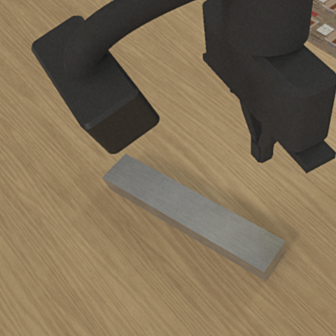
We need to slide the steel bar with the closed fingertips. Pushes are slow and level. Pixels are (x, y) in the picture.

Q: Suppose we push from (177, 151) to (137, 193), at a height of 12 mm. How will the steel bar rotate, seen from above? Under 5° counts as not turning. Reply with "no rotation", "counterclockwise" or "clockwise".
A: counterclockwise
